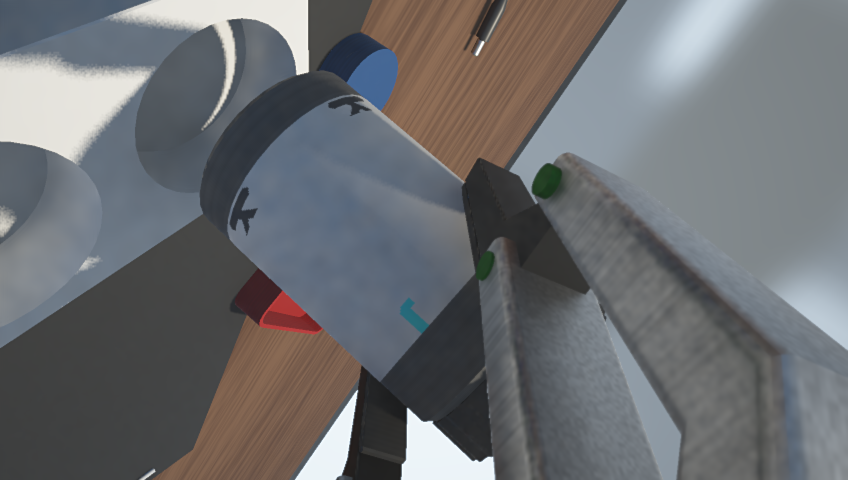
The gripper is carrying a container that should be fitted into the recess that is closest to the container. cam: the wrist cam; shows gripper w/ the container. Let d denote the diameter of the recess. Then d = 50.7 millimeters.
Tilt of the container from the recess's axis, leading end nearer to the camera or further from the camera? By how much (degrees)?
6° nearer
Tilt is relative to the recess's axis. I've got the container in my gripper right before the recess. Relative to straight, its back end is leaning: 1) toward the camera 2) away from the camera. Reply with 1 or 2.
2
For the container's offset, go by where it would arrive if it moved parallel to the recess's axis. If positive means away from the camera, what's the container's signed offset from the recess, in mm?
+1 mm
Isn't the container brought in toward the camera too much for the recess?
No
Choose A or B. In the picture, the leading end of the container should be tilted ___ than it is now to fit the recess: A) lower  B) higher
A
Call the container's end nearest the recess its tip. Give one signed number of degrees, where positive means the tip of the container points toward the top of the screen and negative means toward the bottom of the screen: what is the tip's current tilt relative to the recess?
4
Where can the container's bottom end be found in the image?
[275, 148]
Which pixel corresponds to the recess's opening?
[226, 113]
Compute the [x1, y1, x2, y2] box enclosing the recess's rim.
[135, 18, 296, 192]
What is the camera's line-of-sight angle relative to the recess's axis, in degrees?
51
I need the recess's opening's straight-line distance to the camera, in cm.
14.3 cm
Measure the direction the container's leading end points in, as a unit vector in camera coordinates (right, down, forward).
[-0.74, -0.66, 0.13]
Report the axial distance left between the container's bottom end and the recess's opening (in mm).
17
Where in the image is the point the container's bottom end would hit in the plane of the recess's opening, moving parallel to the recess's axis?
[230, 114]
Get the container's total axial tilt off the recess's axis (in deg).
7
